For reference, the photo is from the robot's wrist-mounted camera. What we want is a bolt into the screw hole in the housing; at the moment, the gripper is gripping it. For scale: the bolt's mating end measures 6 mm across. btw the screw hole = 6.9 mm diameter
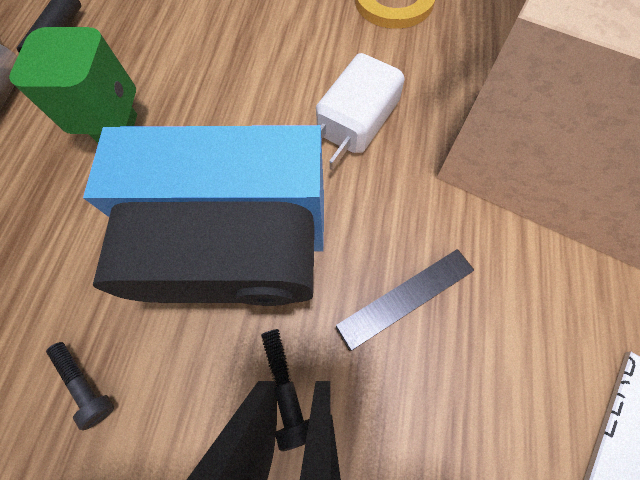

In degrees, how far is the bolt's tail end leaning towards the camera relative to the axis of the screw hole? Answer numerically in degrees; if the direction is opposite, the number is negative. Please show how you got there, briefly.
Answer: If it were straight, the bolt would be seen about 83° from end-on
It's seen about 81° from end-on
Its tail end leans 83 - 81 = 2° nearer to the camera, so its leading end points further from the camera
Answer: 2
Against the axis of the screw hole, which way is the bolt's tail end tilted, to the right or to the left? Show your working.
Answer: Leading end at (269, 332)
30 mm back along its center line: (297, 436)
If it were straight, that would be at (263, 442)
The difference has a component of 33.8 px to the right
At about 3.6 px/mm, that's 33.8 / 3.6 = 9.4 mm
Its tail end leans asin(9.4 / 30) = 18° that way, so its leading end points to the left
Answer: right
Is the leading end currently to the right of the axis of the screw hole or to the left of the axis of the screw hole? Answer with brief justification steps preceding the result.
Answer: Leading end at (269, 332), screw hole at (264, 300)
Gap along the axis ≈ 9.5 mm
Pushed straight in, it lands at (271, 301)
Its miss has a component of 7.1 px to the right
Scale that way ≈ 3.19 px/mm
Offset = 7.1 / 3.19 = 2.2 mm
Answer: right
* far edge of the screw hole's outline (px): (264, 302)
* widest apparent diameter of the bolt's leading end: 19 px
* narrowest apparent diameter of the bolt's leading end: 3 px
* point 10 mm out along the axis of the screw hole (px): (262, 333)
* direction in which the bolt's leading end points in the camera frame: [-0.31, -0.88, 0.36]
